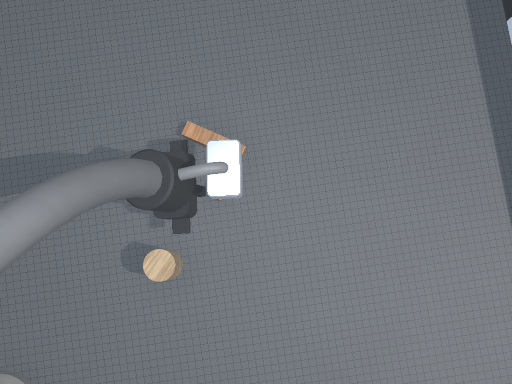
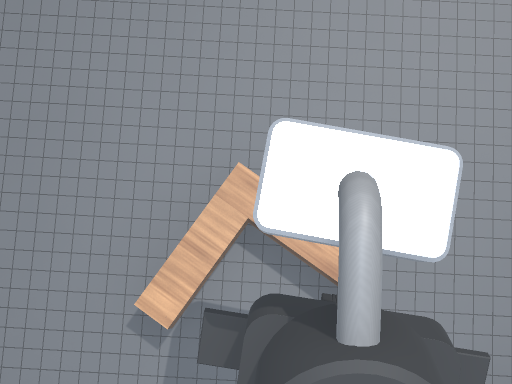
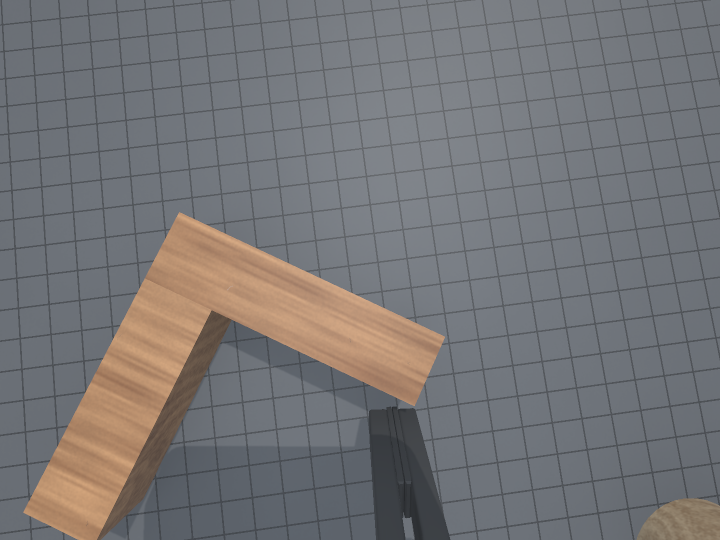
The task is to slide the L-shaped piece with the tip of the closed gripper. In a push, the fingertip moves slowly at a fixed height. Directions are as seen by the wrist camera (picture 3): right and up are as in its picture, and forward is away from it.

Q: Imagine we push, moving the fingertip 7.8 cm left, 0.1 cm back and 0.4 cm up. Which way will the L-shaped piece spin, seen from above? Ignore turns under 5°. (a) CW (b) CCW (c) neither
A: a
